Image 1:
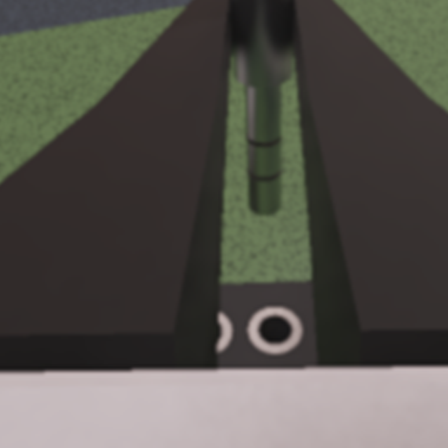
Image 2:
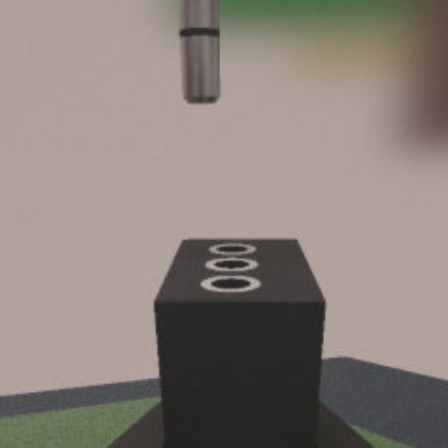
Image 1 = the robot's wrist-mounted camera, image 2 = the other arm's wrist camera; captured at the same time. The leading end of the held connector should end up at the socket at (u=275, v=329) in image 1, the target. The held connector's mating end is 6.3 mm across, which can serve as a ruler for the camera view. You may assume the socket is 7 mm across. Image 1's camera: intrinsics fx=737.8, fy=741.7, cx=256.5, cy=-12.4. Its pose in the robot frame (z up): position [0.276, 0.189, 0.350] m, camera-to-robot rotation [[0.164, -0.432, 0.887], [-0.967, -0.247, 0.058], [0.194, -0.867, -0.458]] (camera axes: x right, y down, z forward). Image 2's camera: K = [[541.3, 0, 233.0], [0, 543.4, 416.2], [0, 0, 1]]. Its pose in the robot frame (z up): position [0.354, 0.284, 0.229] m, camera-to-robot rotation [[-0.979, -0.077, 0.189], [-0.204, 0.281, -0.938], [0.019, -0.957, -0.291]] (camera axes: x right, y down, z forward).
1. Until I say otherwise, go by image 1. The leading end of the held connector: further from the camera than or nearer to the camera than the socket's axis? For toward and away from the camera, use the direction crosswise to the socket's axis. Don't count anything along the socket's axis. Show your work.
Image 1: tip at (265, 207), socket at (275, 329)
Image 2: tip at (201, 103), socket at (231, 264)
Let g be the gap along the axis, d the offset away from image 1's camera, and s the offset to the right in image 1
s ≈ -1.6 mm
In image 1 it looks 20.5 mm out along the axis: 0.62 g + 0.78 d + 0.01 s = 20.5
In image 2 it looks 25.9 mm out along the axis: 0.97 g + 0.01 d + 0.23 s = 25.9
Solving: g = 27.0 mm, d = 4.8 mm
So: further
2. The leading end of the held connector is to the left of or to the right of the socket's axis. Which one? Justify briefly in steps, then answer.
Tip at (265, 207), socket at (275, 329)
Gap along the axis ≈ 27.0 mm
Pushed straight in, it lands at (266, 309)
Its miss has a component of 8.2 px to the left
Scale that way ≈ 5.02 px/mm
Offset = 8.2 / 5.02 = 1.6 mm
So: left
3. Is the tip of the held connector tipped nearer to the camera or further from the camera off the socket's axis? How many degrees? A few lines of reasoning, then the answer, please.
Tip at (265, 207)
30 mm back along its center line: (262, 70)
If it were straight, that would be at (262, 70)
The difference has a component of 0.0 px nearer to the camera
At about 3.31 px/mm, that's 0.0 / 3.31 = 0.0 mm
Its back end leans asin(0.0 / 30) = 0° that way
So: 0°
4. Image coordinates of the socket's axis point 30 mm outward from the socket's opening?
(274, 213)
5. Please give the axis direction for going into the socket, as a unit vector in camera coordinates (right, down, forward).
[0.02, 0.89, 0.45]
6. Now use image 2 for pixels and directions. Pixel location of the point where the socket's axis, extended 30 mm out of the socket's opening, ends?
(230, 82)
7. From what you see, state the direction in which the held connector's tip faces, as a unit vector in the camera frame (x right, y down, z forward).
[0.01, 0.87, 0.49]
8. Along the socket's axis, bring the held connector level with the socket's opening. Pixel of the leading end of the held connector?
(206, 266)
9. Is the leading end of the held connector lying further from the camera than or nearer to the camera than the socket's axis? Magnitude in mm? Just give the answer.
1.3 mm nearer
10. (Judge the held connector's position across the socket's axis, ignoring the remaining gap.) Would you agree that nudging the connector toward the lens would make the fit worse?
Yes
